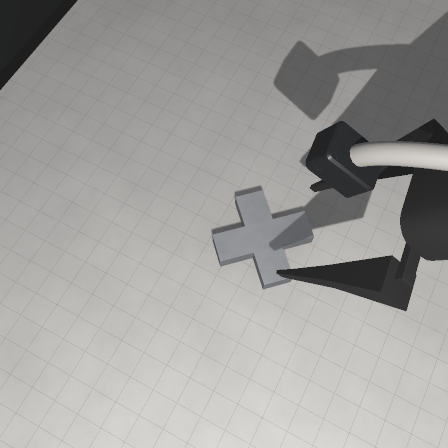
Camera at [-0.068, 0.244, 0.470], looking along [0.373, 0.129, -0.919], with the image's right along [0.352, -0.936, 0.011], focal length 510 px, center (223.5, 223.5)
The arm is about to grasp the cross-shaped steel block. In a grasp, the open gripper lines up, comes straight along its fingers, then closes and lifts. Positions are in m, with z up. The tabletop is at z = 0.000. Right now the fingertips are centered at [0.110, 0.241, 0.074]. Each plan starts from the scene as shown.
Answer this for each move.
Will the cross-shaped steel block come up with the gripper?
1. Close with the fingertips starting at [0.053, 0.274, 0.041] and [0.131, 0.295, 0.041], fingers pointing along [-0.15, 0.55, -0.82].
No
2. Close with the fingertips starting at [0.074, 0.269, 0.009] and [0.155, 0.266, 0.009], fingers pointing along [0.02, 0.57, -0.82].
No
